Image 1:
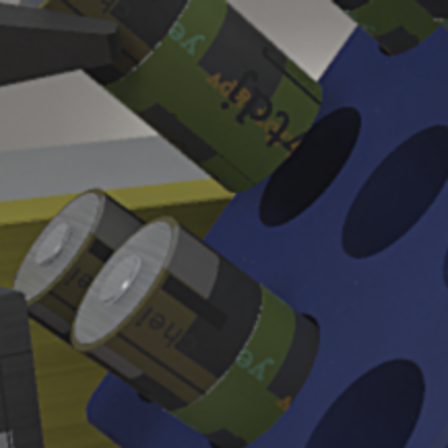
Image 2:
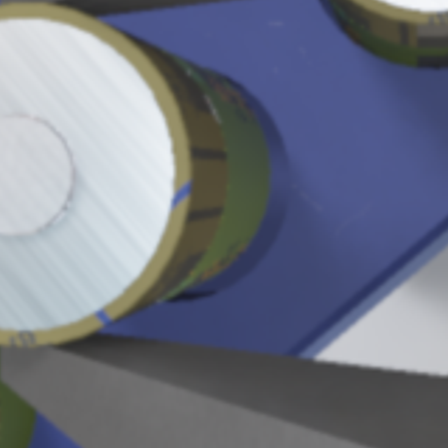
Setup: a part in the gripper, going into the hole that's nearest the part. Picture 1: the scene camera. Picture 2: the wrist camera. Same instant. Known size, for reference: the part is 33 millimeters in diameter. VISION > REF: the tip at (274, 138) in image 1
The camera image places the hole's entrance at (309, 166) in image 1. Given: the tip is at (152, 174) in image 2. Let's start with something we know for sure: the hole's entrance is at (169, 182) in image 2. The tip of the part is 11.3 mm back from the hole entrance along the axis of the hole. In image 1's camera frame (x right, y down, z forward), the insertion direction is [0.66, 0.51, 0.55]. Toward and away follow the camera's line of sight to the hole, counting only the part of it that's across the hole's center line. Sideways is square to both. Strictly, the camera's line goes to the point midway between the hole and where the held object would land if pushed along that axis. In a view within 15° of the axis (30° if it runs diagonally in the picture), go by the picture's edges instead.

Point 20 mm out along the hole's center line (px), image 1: (245, 114)
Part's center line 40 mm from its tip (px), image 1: (140, 23)
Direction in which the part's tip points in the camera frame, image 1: [0.65, 0.54, 0.54]
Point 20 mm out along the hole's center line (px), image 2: (142, 178)
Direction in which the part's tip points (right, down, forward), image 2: [0.28, 0.00, 0.96]
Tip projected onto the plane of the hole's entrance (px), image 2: (167, 176)
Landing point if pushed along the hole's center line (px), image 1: (309, 167)
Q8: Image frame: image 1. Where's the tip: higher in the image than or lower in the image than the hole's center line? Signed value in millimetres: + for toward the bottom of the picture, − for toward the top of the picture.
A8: 0.1
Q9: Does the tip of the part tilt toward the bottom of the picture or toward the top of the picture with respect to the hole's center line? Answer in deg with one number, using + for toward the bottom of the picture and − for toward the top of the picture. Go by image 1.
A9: 1
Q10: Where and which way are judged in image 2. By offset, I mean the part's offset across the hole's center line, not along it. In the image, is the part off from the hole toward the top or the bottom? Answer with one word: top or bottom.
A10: top
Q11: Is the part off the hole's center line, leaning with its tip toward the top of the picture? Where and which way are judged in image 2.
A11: Yes
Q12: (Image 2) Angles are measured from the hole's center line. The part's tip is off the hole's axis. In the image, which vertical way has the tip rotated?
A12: Up
